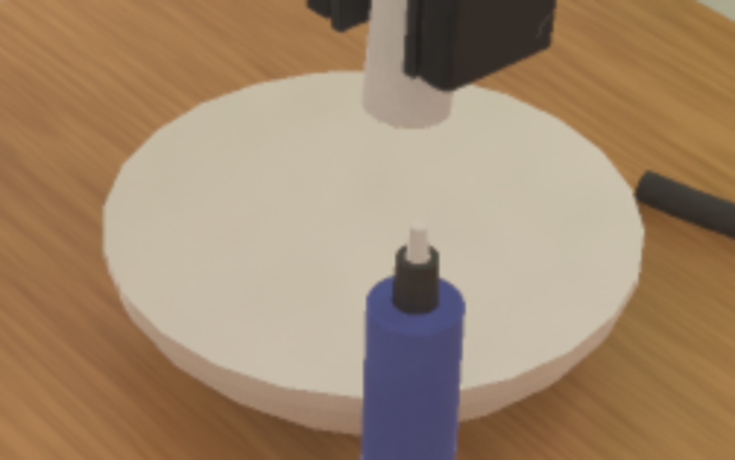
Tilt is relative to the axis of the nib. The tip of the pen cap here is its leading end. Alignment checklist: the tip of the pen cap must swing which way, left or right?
right
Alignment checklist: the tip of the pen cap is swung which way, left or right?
left
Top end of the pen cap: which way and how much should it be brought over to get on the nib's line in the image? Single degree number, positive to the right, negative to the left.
-4.1°
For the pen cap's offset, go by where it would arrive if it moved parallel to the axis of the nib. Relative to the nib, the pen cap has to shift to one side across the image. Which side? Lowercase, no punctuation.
right
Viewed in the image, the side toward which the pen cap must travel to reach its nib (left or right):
Right
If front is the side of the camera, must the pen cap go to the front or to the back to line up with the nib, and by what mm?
To the back, 15.8 mm.
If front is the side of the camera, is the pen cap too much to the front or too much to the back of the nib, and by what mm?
Too much to the front, 15.8 mm.
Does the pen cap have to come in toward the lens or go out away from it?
out
